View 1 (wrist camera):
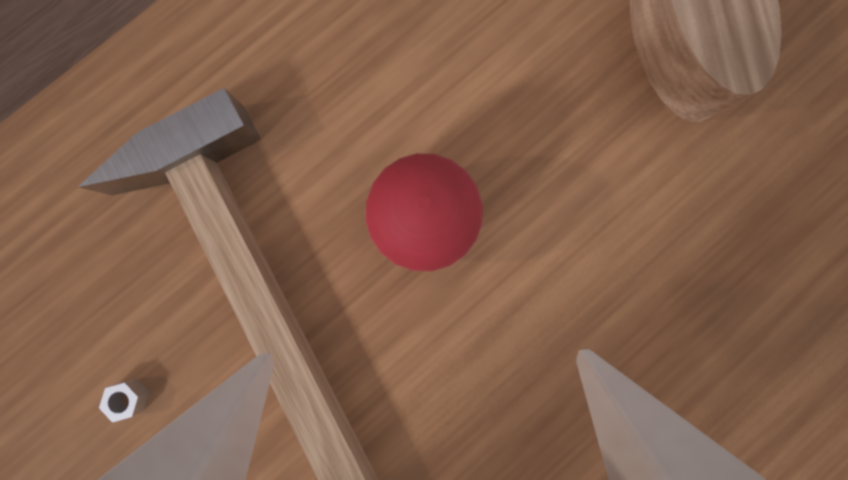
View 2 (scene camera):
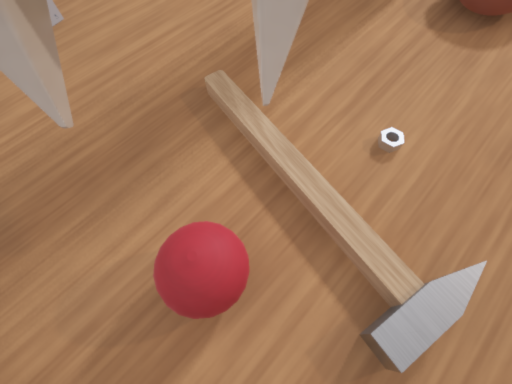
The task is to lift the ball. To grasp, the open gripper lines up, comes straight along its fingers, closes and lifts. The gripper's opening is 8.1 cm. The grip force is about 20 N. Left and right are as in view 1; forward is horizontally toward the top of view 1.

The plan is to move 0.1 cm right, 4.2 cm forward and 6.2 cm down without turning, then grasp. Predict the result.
It's held firmly, and lifts cleanly.
